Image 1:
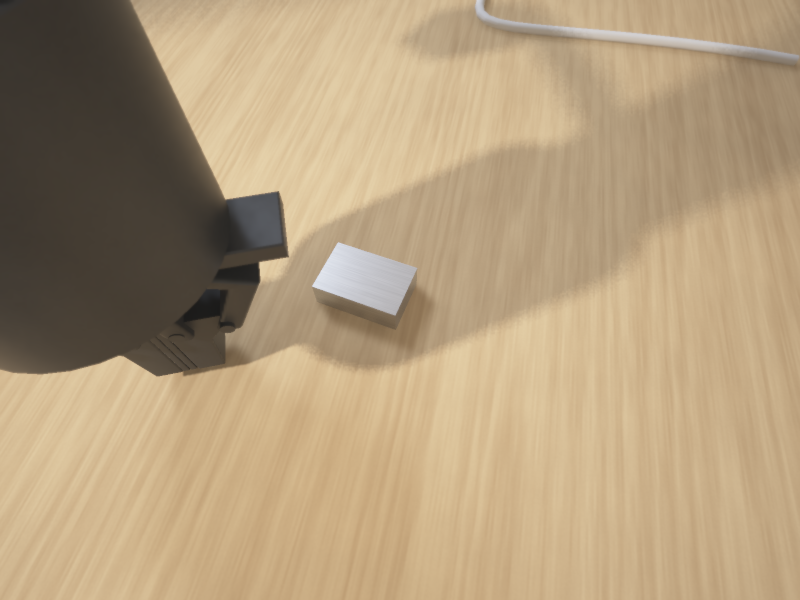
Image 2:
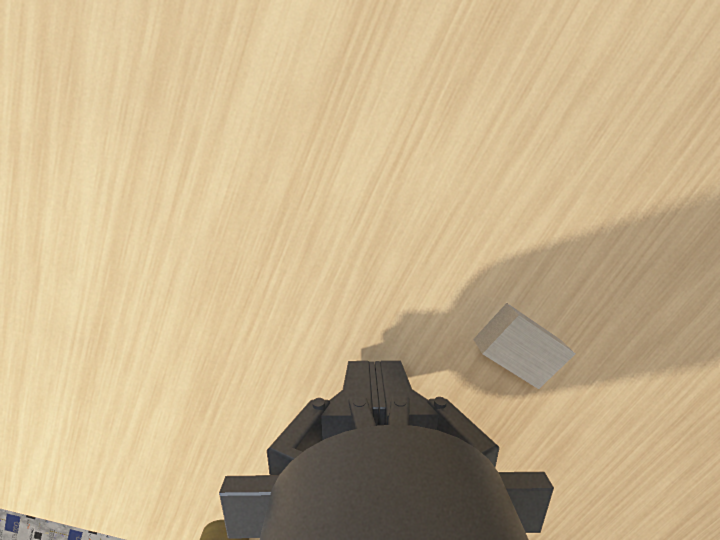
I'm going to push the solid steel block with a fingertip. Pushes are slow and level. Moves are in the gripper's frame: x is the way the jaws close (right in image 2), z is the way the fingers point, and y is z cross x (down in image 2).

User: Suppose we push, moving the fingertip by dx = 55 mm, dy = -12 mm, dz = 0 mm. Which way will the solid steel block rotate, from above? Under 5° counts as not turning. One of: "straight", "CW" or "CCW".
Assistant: CW

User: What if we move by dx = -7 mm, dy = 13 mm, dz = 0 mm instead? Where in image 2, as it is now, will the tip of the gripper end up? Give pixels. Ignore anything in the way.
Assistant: (359, 398)

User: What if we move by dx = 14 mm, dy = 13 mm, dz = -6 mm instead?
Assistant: (405, 406)

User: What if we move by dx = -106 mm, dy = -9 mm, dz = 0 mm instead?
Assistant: (139, 360)

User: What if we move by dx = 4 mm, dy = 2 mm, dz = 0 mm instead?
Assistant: (382, 379)

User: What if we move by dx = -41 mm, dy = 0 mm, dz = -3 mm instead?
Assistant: (283, 380)
